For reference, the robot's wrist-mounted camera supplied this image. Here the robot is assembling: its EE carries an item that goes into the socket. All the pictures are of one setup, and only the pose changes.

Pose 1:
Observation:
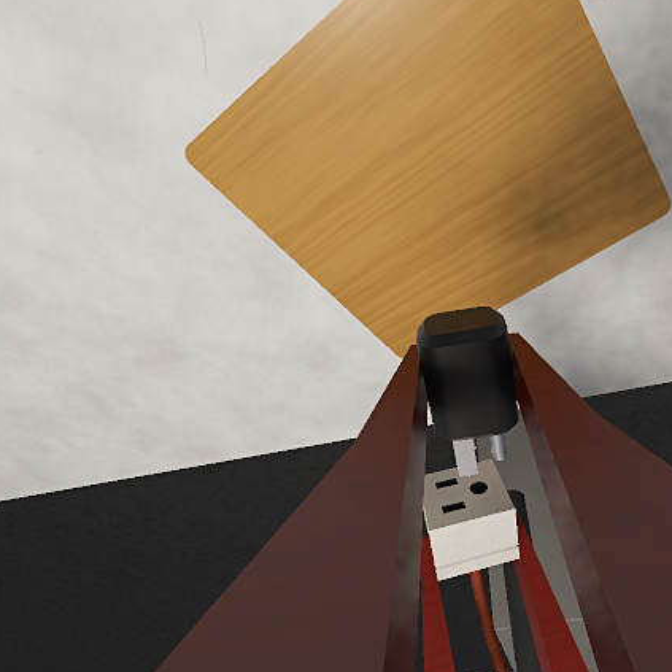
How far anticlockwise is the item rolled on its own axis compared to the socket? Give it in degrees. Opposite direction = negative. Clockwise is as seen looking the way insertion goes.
-11

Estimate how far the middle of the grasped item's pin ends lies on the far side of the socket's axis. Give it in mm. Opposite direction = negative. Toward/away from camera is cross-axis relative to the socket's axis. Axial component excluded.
-8

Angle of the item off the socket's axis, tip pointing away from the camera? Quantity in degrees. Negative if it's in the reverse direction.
0

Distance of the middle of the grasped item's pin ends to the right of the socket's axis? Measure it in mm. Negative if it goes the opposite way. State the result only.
8

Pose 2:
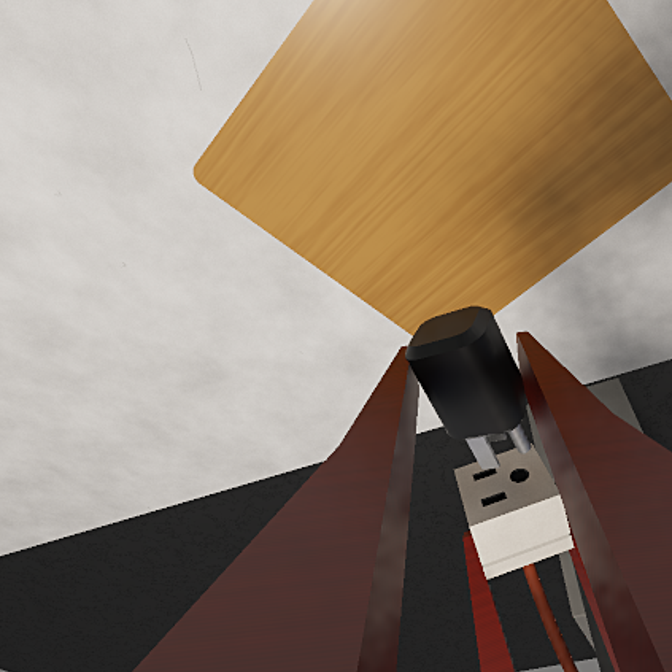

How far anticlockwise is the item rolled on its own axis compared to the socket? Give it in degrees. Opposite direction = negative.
-27

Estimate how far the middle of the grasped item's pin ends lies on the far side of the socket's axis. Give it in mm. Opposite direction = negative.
3

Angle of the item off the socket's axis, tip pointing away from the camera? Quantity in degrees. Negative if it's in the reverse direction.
1

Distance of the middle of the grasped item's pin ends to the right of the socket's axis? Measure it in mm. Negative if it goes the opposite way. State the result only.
5

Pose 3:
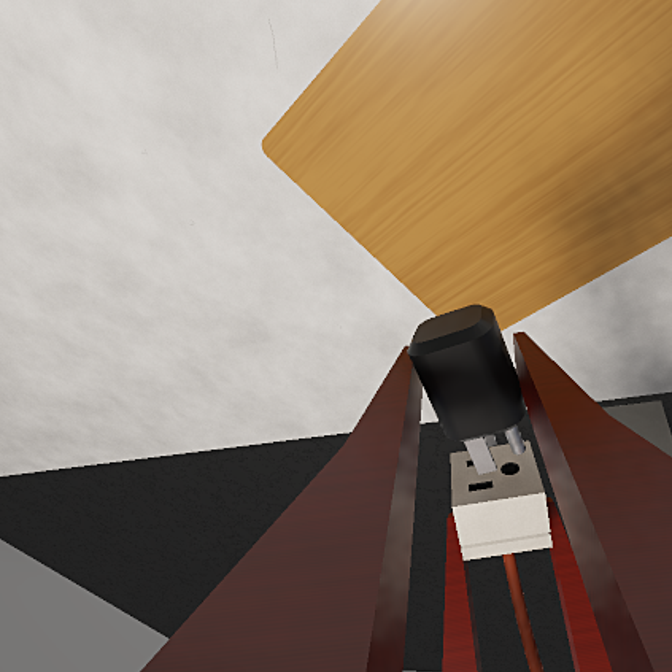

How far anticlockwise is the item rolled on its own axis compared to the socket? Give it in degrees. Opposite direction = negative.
-7

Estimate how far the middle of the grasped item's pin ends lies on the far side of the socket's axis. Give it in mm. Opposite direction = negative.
-4

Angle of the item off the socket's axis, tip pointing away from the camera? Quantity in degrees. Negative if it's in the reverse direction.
1

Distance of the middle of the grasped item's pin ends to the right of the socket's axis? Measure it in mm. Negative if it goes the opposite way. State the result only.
4

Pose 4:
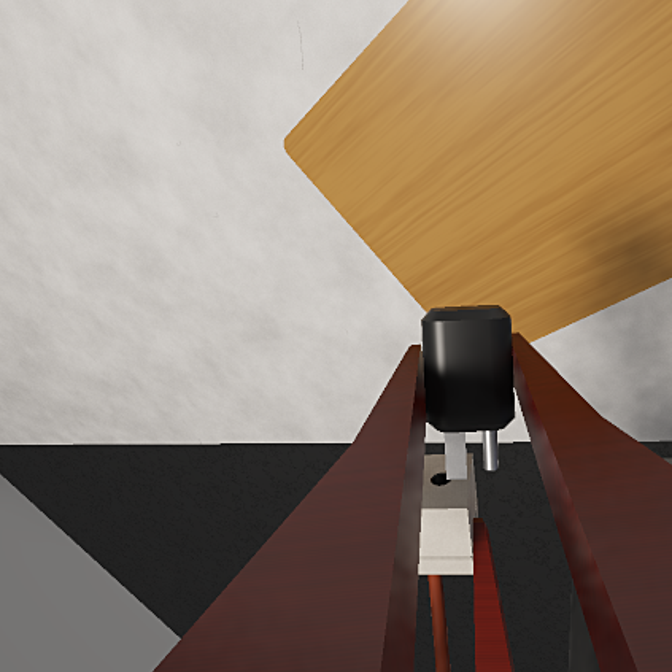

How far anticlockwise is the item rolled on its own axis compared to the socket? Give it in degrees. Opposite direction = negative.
6

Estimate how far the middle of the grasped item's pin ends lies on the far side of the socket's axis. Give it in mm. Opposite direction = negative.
-1

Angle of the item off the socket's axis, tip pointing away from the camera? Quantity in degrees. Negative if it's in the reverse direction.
-10

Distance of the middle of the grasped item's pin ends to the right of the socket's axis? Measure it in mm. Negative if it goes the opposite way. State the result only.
16

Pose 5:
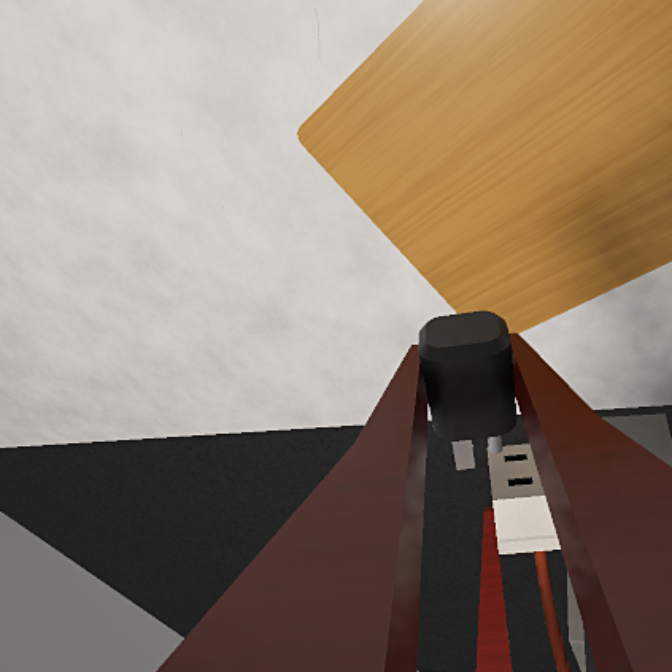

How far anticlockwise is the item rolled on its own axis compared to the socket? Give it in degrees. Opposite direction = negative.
2

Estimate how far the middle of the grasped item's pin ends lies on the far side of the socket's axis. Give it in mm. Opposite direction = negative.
0

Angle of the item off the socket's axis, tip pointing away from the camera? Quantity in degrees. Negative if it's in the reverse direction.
11

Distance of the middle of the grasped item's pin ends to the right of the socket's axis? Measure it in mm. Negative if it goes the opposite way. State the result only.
-18

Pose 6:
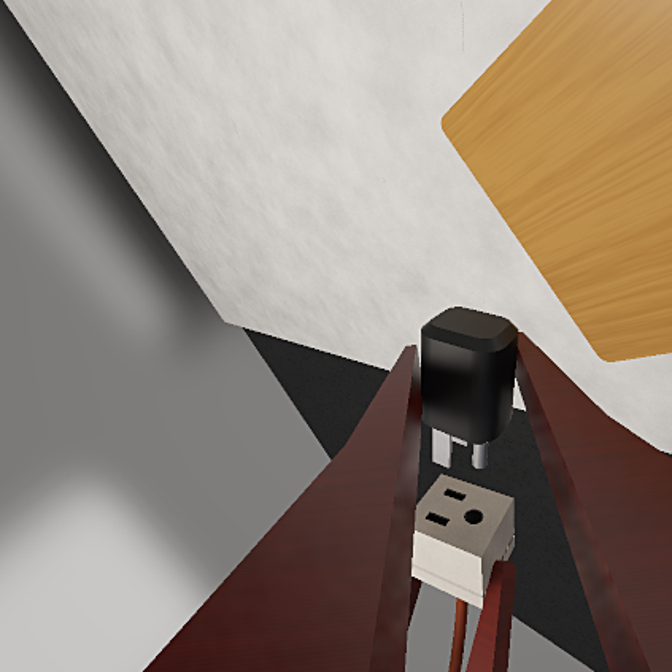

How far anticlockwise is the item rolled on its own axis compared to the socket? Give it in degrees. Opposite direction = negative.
-1

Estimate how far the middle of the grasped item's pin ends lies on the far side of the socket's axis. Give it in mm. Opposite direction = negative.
2

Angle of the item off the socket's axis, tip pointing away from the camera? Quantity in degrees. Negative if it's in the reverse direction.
2

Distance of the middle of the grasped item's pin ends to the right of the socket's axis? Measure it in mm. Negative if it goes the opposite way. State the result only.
3

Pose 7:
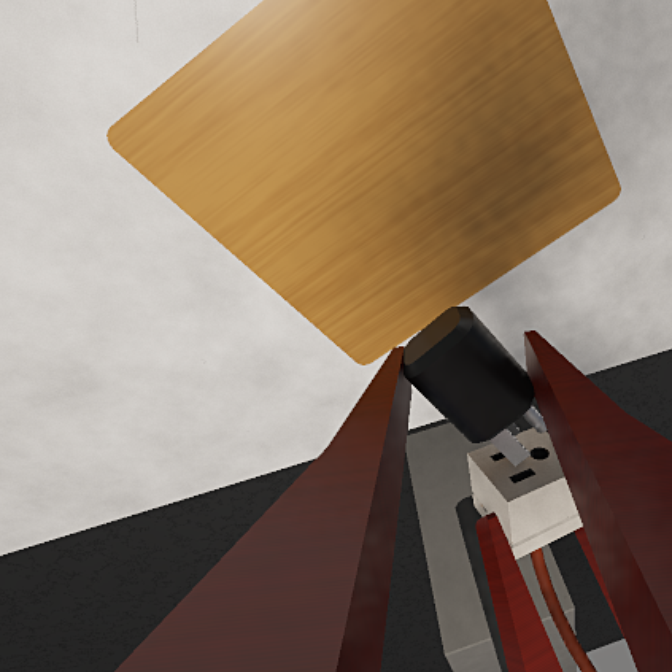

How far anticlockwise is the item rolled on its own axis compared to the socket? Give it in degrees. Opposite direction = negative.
-18

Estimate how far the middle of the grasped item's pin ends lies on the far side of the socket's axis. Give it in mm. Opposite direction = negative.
2

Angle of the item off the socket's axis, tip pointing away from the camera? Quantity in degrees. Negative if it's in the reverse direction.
9

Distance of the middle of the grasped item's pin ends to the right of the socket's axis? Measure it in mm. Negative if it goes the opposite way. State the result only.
2

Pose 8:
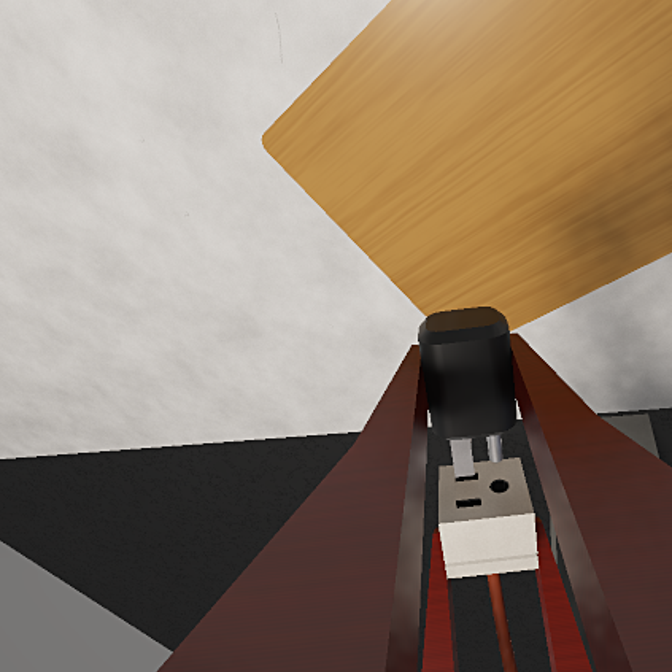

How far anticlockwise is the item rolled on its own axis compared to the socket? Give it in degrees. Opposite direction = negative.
0

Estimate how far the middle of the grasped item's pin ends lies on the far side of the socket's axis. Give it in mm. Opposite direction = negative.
0

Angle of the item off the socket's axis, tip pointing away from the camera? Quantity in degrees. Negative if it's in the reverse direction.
0

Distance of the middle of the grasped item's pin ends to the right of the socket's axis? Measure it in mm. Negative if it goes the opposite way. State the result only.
0
